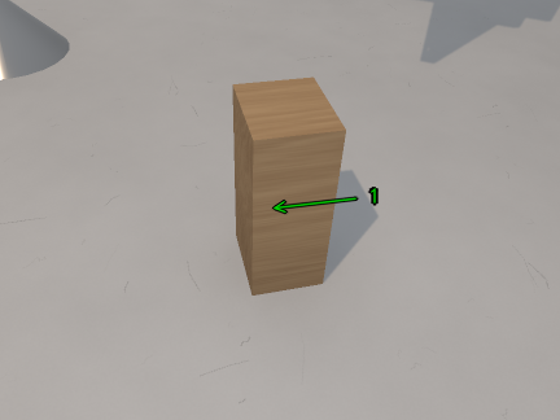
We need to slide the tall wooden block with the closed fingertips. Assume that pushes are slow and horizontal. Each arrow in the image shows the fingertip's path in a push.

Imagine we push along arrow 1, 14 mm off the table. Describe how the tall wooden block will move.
It slides, and turns counterclockwise by about 35° (seen from above).
